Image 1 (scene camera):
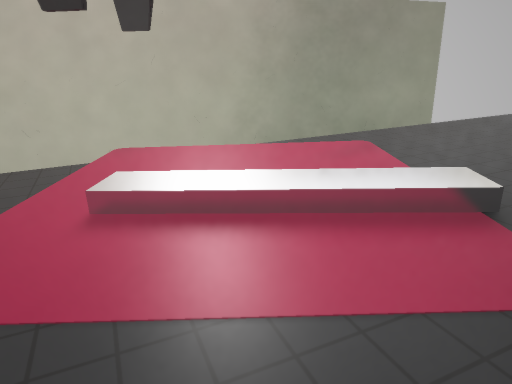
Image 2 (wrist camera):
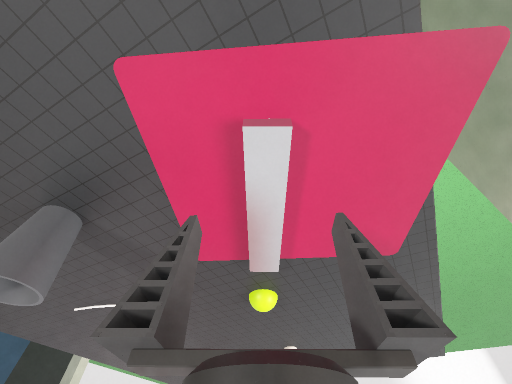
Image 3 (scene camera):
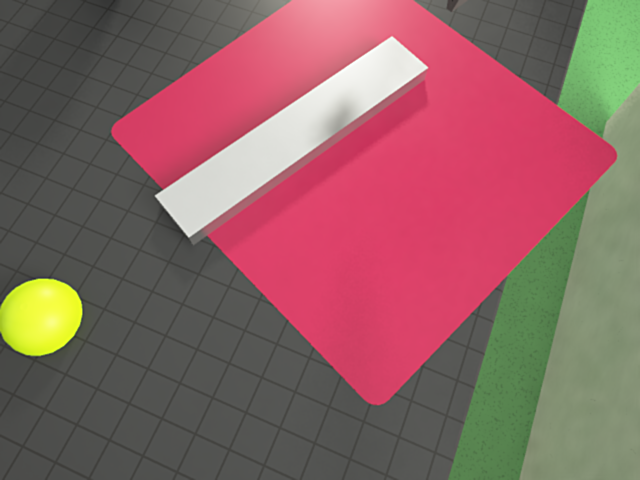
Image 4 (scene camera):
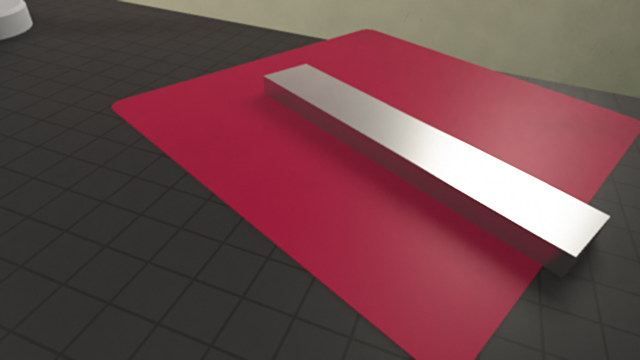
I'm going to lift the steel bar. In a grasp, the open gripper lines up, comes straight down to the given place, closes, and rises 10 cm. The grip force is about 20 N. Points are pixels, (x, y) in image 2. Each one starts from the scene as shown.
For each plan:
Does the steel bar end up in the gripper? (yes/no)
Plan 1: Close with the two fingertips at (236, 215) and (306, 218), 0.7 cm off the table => yes
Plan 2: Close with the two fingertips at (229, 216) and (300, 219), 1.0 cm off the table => yes
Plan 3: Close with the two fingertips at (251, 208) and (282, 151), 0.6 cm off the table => no
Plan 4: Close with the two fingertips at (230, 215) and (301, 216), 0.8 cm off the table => yes
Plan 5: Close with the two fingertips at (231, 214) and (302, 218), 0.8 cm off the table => yes
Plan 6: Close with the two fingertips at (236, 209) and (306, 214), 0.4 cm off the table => yes
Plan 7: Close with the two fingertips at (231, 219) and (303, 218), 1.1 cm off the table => yes
